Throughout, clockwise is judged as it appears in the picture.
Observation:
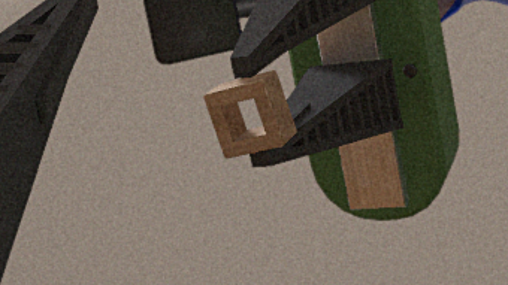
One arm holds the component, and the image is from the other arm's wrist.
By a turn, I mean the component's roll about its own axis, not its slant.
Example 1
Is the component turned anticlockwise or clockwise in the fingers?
anticlockwise

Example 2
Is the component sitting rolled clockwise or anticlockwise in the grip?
anticlockwise

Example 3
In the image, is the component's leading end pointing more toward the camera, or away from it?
toward
